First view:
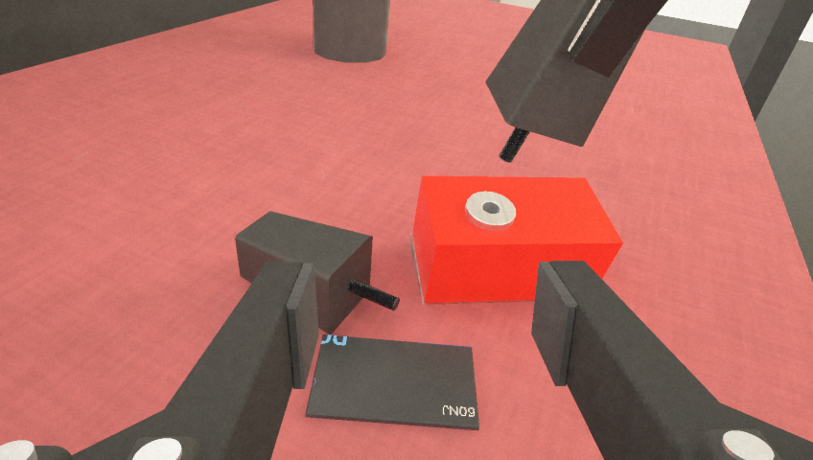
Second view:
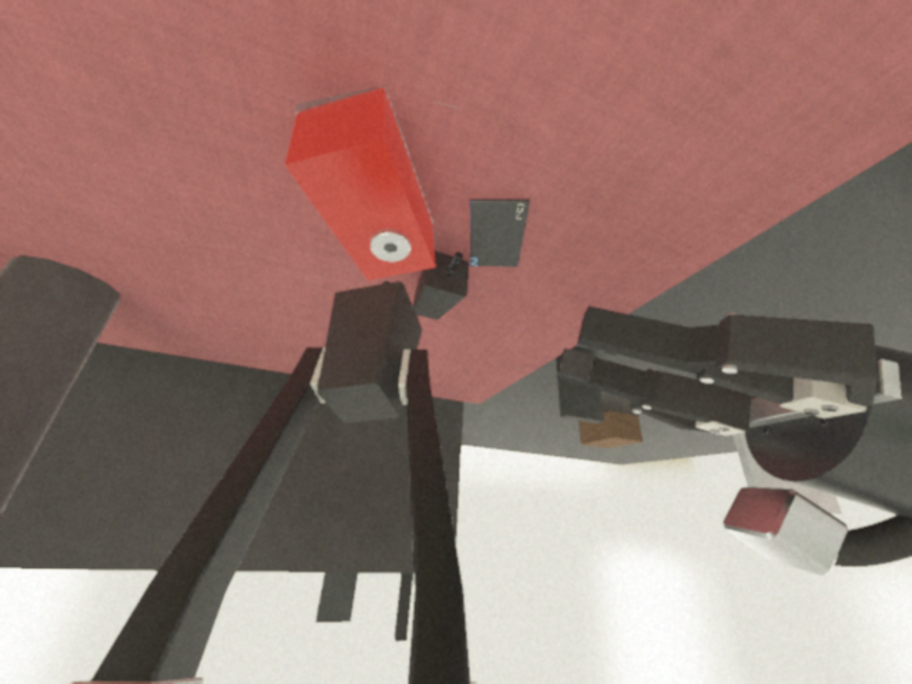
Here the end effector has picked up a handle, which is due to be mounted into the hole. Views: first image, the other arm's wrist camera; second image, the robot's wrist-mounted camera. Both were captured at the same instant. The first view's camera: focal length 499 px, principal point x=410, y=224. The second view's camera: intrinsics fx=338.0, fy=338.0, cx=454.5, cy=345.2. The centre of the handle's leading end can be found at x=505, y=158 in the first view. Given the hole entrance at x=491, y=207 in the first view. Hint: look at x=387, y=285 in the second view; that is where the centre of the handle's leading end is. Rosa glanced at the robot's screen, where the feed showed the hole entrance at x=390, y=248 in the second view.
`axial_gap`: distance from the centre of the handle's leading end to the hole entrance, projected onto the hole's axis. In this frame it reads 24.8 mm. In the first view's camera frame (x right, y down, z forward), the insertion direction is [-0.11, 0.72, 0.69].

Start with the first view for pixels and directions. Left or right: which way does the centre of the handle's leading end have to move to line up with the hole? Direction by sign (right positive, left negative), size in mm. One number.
0.2
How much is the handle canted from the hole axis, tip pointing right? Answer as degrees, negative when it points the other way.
-13
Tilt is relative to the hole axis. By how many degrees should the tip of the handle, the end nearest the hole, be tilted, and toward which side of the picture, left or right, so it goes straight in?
13° to the right
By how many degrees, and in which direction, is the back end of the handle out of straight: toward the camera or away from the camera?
8°, away from the camera
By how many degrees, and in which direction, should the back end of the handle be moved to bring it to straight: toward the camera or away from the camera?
8°, toward the camera
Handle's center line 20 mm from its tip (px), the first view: x=531, y=115
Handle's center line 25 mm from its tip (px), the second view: x=379, y=318
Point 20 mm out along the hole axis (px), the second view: x=390, y=277
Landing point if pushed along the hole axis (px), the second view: x=388, y=248
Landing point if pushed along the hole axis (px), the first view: x=491, y=205
